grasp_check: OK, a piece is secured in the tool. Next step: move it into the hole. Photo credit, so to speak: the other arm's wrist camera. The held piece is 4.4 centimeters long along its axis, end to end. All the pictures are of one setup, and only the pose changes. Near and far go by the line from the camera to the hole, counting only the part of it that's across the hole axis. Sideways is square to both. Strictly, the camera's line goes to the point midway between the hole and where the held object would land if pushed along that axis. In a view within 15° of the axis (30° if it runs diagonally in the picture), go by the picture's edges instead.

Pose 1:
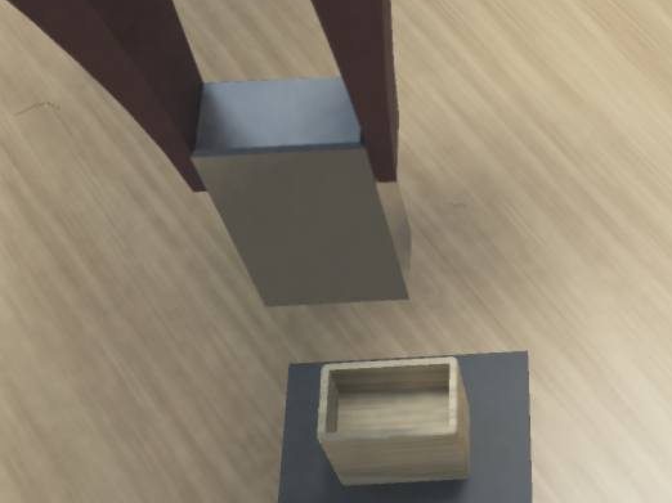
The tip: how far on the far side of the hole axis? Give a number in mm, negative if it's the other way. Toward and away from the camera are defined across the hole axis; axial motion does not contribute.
0.0

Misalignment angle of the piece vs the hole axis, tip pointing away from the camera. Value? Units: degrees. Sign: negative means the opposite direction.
0

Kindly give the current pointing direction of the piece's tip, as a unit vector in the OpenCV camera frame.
[0.00, 0.49, 0.87]

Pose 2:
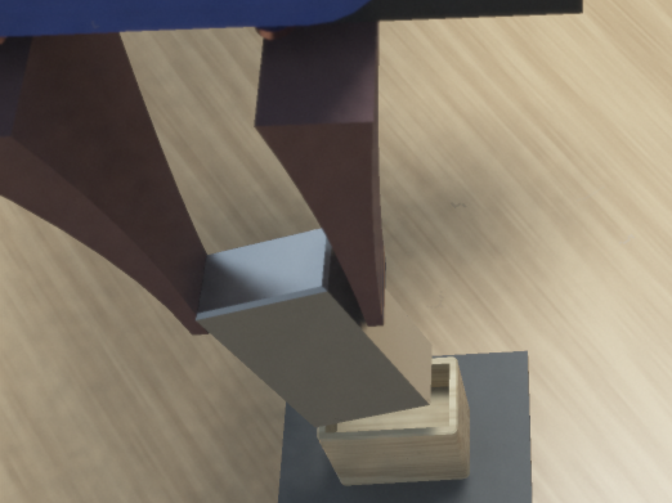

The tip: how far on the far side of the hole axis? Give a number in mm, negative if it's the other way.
-4.4

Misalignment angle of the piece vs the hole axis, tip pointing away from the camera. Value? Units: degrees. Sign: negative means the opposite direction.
-9

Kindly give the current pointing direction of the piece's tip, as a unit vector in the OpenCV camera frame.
[0.28, 0.50, 0.82]

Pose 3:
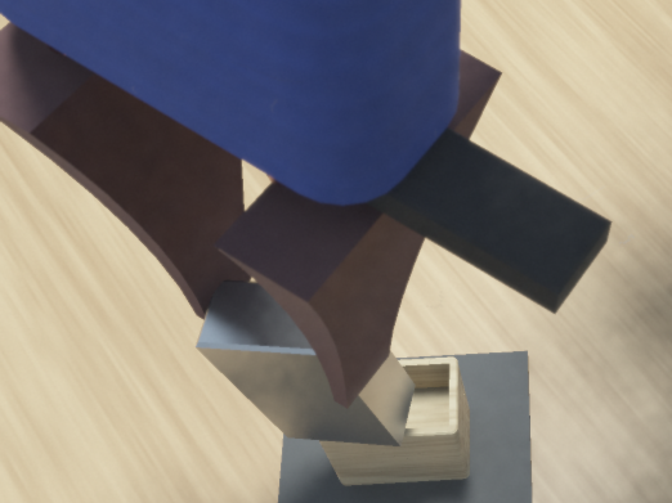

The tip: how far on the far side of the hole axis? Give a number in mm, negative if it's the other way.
-2.2

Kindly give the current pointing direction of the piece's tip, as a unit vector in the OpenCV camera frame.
[0.15, 0.46, 0.88]

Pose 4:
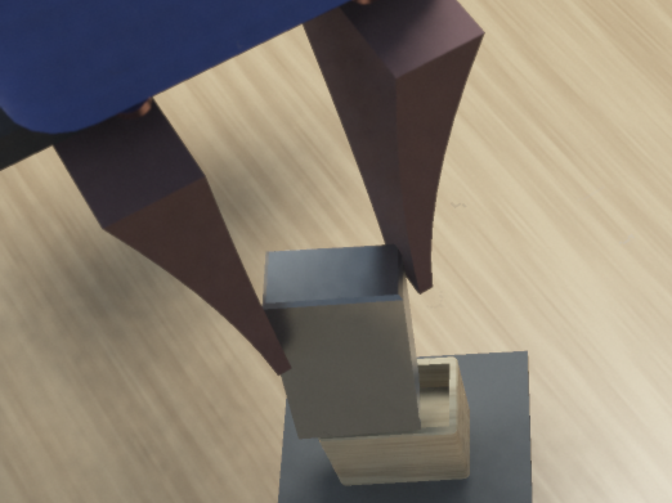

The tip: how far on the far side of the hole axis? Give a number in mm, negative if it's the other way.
-1.1

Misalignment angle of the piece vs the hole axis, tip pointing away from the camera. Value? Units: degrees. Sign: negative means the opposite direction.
-7

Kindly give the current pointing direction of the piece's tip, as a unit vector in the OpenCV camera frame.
[-0.05, 0.62, 0.78]
